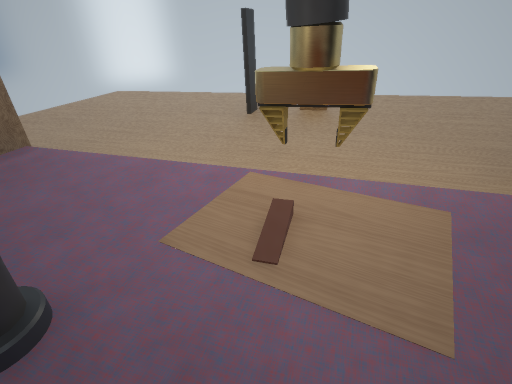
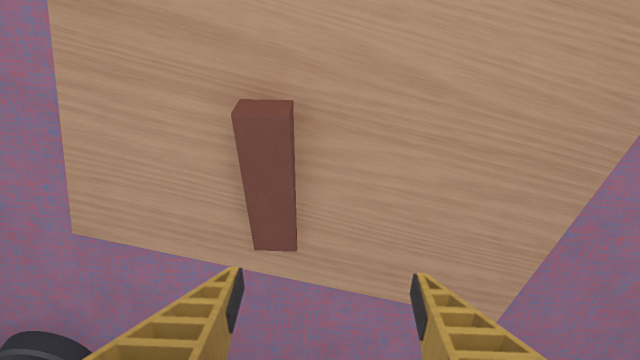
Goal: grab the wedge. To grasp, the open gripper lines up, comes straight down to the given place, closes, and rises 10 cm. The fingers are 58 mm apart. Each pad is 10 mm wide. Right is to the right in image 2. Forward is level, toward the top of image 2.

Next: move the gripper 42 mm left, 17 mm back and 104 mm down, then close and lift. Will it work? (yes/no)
yes
